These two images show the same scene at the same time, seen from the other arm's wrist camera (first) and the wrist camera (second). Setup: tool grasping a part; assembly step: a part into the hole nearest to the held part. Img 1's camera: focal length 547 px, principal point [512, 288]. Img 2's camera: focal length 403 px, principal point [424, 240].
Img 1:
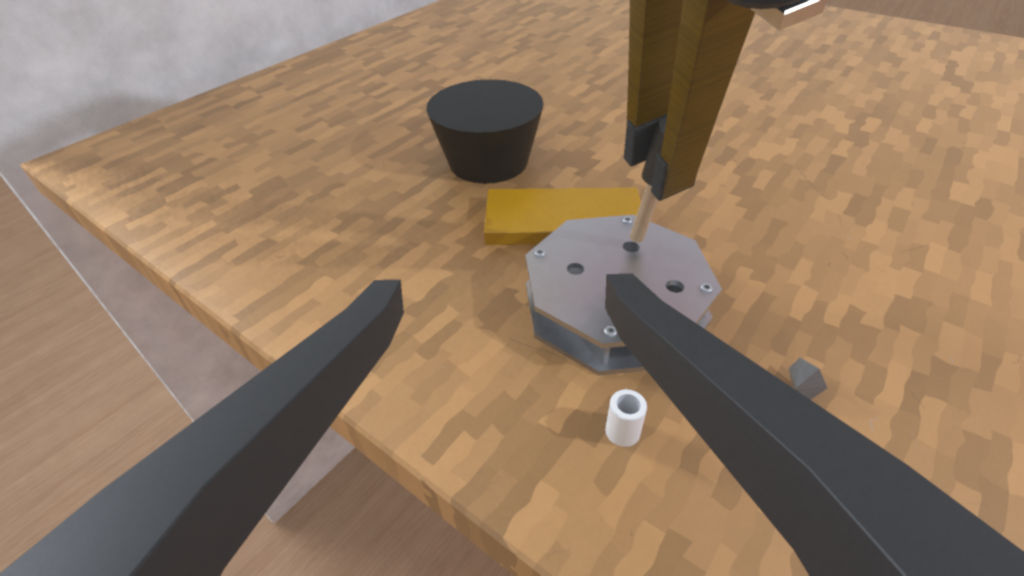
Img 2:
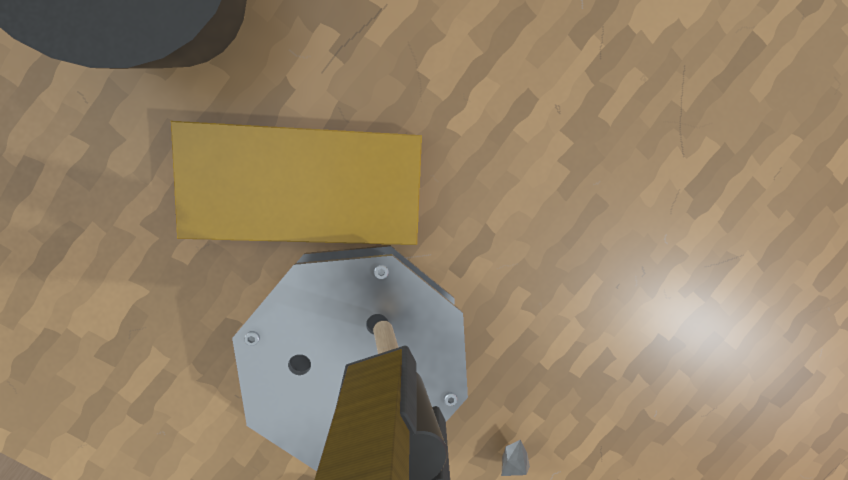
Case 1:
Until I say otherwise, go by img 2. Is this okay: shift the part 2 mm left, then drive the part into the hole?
No. Tilt the part's tail end 6° left and 5° towards the camera, pivoting on its leading end. Then make that move, and slide it straight in.
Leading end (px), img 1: [636, 237]
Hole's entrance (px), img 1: [631, 246]
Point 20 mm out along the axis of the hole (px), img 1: [635, 218]
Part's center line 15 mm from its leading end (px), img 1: [643, 217]
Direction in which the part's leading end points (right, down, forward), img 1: [-0.08, 0.65, 0.75]
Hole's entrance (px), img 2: [377, 324]
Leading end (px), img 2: [383, 329]
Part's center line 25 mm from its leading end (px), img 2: [391, 361]
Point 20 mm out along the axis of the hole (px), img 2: [377, 343]
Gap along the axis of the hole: 7 mm
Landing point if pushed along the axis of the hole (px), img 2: [382, 323]
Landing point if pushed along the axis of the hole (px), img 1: [635, 246]
